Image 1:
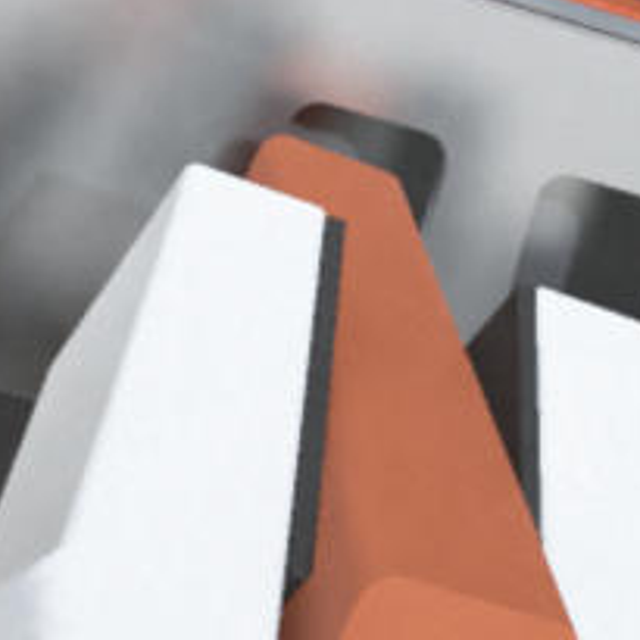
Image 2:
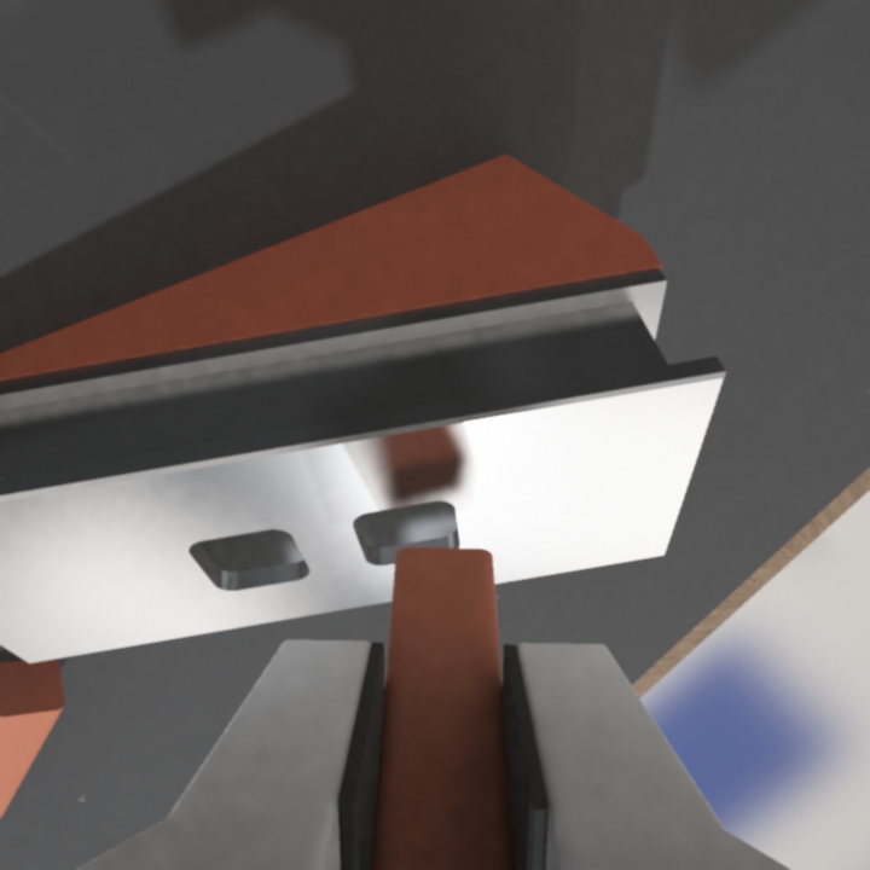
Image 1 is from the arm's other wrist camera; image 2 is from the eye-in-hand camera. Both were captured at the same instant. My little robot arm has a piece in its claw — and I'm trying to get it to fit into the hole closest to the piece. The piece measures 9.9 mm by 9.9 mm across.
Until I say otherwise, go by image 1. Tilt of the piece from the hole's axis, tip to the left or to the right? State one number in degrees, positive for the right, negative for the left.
-3
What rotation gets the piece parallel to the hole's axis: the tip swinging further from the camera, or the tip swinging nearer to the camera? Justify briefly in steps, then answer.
If it were straight, the piece would be seen about 17° from end-on
It's seen about 27° from end-on
Its rear end leans 27 - 17 = 10° further from the camera, so its tip points nearer to the camera
Answer: further
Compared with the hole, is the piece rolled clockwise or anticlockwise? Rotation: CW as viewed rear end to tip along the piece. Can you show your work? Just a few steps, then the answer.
Across its tip, its midline runs from [234, 202] to [375, 252]
Matched to the hole, that would run from [231, 210] to [378, 244]
So it's rolled about 6° clockwise
Answer: clockwise
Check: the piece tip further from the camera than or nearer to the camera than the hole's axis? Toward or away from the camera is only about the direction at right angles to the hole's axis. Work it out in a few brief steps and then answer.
Image 1: tip at [305, 227], hole at [350, 201]
Image 2: tip at [444, 577], hole at [408, 535]
Let g be the gap along the axis, d the offset away from image 1's camera, and s the offset to the right in image 1
s ≈ -3.1 mm
In image 1 it looks 0.7 mm out along the axis: 0.28 g + 0.96 d + 0.04 s = 0.7
In image 2 it looks 4.8 mm out along the axis: 0.84 g - 0.46 d + 0.29 s = 4.8
Solving: g = 6.3 mm, d = -1.0 mm
Answer: nearer
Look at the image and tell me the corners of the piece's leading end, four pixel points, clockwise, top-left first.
[268, 128], [408, 180], [342, 324], [199, 276]
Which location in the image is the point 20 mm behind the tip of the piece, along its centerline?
[352, 412]
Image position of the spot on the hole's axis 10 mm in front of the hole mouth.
[361, 249]
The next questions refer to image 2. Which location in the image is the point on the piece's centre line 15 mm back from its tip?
[443, 720]
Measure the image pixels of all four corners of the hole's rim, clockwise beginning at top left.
[348, 515], [454, 497], [461, 552], [368, 568]
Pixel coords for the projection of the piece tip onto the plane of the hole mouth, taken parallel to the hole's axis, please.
[436, 527]
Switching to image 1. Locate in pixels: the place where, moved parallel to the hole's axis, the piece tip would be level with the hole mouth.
[302, 198]
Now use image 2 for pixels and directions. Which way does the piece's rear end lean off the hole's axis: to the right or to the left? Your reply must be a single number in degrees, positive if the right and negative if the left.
-8
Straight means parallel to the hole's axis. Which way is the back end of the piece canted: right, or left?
It's canted left.
